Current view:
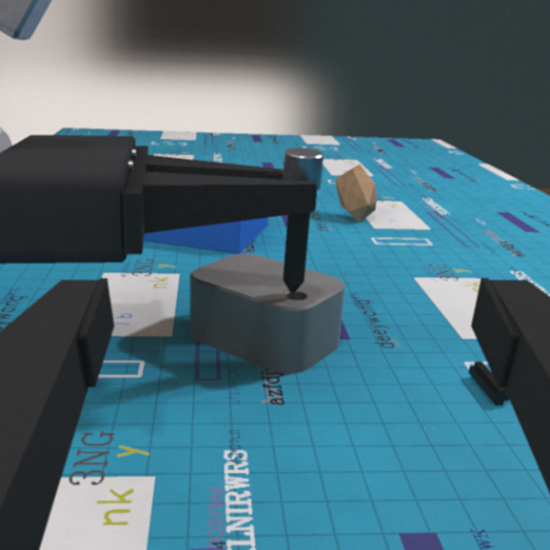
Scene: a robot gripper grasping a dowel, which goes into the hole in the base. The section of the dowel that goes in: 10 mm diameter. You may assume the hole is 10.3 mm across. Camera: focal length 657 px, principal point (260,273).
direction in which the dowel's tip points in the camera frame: [-0.06, 0.91, 0.41]
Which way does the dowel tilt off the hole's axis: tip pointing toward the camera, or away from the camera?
away
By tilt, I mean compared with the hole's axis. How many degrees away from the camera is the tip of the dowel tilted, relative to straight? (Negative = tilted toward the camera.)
3°
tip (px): (292,291)
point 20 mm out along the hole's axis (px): (298,255)
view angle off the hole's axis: 68°
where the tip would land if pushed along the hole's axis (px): (292,295)
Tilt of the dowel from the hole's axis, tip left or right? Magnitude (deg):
1° left
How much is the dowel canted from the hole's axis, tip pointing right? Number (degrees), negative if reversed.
-1
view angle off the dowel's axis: 65°
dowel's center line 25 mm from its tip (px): (296,241)
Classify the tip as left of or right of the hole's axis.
left
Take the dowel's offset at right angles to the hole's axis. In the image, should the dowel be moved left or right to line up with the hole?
Right
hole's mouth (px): (295,295)
